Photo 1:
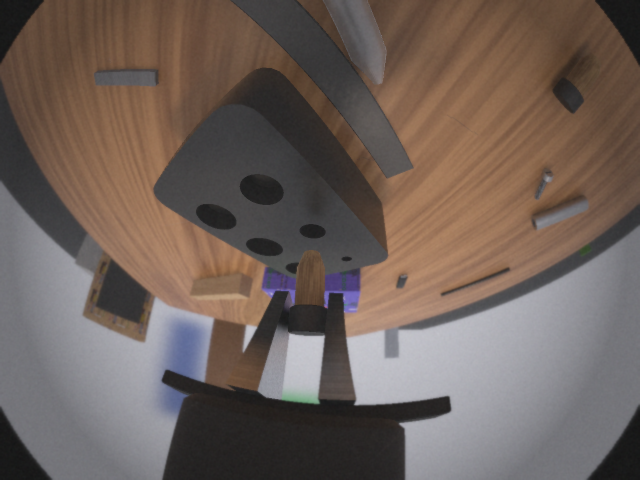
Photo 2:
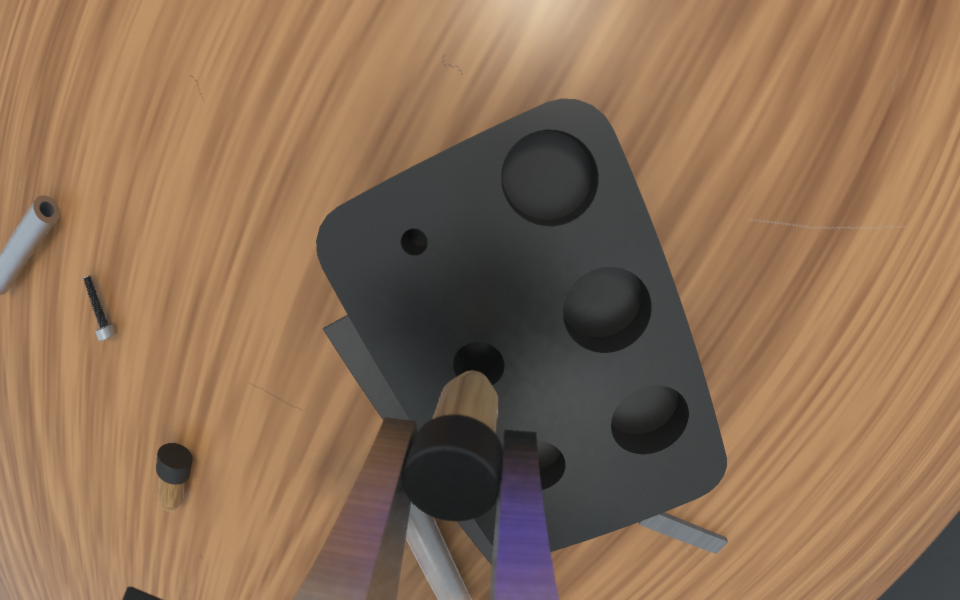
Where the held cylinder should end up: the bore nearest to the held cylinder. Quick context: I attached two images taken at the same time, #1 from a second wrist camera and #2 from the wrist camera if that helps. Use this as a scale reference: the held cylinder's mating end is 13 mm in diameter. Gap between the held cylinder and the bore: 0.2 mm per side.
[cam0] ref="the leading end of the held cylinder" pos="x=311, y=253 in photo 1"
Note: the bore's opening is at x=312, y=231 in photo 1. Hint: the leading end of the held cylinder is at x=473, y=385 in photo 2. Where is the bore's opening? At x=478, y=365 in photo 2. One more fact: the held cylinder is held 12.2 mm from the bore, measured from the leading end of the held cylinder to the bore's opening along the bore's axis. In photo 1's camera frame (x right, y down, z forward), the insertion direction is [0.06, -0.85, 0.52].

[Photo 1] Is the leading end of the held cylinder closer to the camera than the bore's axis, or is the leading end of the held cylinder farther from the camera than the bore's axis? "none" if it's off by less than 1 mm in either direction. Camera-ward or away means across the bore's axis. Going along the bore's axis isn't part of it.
none
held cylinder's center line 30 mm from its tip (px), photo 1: x=308, y=316
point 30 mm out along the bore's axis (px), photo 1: x=307, y=289
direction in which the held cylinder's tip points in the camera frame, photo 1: [0.03, -0.85, 0.53]
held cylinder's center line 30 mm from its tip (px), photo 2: x=455, y=461
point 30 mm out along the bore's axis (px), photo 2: x=468, y=429
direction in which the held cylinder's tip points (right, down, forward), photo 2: [0.09, -0.31, 0.95]
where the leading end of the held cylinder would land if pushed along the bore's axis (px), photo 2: x=476, y=363
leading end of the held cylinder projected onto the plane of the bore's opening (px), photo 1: x=313, y=232
